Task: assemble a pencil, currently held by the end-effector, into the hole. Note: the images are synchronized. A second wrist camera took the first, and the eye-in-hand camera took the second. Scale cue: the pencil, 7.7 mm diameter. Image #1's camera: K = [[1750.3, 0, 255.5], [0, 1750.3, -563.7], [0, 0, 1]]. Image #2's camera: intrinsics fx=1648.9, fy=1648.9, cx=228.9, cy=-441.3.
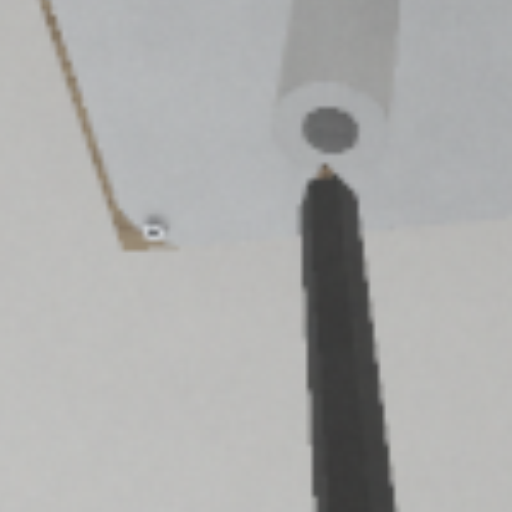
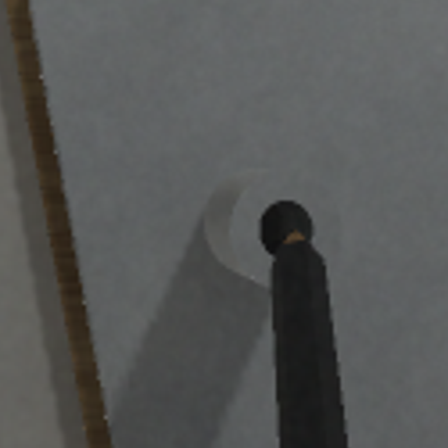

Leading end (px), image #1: (325, 166)
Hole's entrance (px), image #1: (330, 130)
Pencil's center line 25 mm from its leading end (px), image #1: (332, 253)
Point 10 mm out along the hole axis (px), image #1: (324, 184)
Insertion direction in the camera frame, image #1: [0.12, -0.35, 0.93]
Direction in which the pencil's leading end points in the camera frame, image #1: [0.00, -0.01, 1.00]
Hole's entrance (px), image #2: (286, 229)
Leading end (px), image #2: (294, 231)
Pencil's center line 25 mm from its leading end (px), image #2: (301, 311)
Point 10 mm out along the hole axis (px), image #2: (296, 232)
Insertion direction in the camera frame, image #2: [-0.12, 0.34, 0.93]
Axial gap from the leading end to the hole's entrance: 7 mm
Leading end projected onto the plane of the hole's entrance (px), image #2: (287, 229)
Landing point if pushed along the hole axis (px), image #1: (329, 130)
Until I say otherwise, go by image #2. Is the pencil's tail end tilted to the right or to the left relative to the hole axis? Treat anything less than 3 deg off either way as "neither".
Left
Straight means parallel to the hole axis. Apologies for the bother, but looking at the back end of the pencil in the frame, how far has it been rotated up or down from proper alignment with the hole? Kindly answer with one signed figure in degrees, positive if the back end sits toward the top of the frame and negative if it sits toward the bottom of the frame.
-20.5°
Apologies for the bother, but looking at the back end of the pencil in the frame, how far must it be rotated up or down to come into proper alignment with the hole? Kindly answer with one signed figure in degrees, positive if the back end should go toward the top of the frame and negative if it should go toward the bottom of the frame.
+20.5°
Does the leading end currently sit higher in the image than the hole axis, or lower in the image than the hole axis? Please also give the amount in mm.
0 mm
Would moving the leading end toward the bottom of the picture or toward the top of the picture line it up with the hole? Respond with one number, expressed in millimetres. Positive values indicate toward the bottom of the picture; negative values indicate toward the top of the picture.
0
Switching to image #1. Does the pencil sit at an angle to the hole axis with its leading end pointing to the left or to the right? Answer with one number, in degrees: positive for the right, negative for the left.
-4.9
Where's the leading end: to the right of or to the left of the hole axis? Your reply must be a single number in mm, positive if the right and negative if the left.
0
